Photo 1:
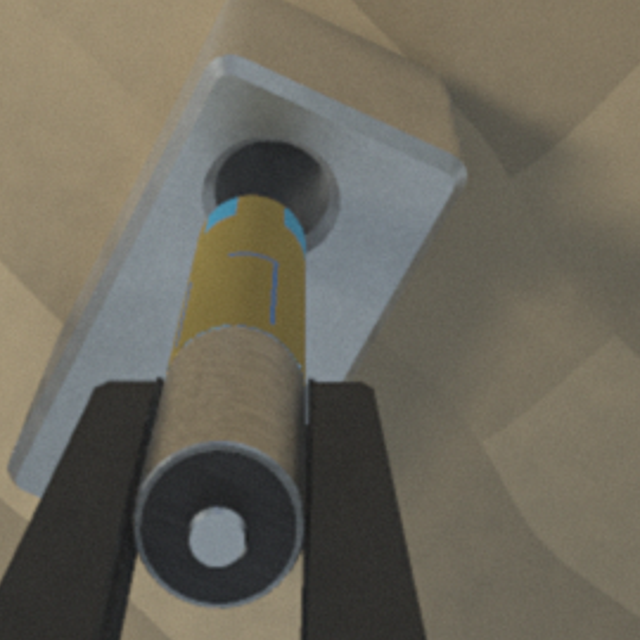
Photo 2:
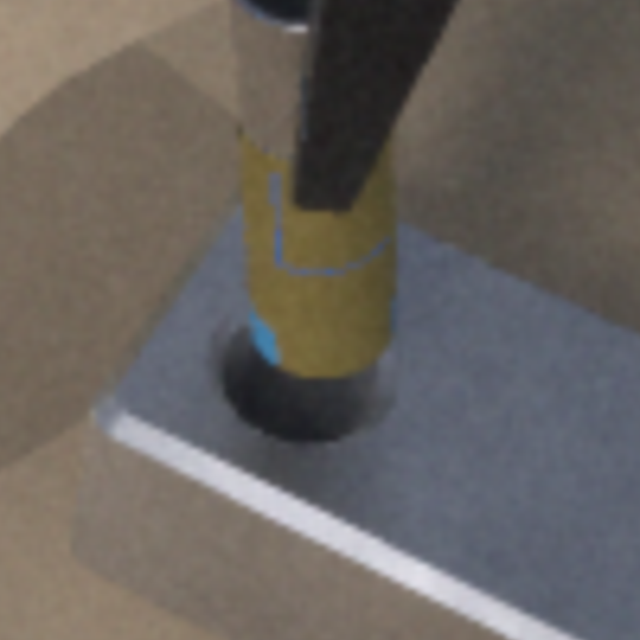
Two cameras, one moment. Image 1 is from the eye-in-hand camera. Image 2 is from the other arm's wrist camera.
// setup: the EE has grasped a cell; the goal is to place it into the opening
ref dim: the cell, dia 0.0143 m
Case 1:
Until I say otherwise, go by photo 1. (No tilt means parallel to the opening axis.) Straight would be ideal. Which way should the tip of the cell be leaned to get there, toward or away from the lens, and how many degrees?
Toward the lens, 10°
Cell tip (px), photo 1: x=251, y=247
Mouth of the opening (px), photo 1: x=271, y=199
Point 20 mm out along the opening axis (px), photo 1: x=259, y=293
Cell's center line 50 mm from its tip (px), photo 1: x=218, y=528
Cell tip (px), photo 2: x=323, y=323
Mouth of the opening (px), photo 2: x=303, y=368
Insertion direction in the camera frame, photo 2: [-0.03, 0.58, 0.81]
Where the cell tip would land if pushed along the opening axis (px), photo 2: x=307, y=382
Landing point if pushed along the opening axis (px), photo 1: x=258, y=202
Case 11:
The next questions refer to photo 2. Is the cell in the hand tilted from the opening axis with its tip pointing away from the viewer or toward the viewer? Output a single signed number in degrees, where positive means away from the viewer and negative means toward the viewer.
0
